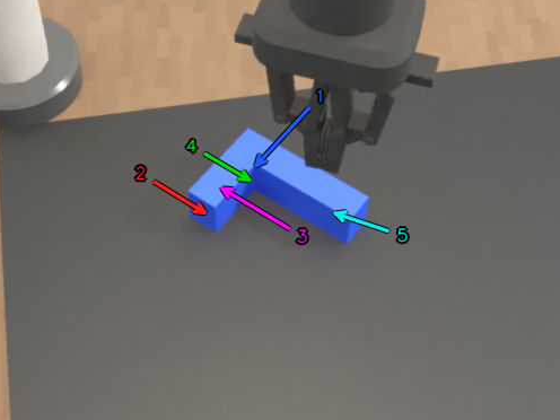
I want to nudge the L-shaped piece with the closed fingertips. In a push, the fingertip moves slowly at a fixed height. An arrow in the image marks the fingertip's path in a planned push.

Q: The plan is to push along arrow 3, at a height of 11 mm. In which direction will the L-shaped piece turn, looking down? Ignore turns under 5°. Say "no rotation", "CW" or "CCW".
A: CW
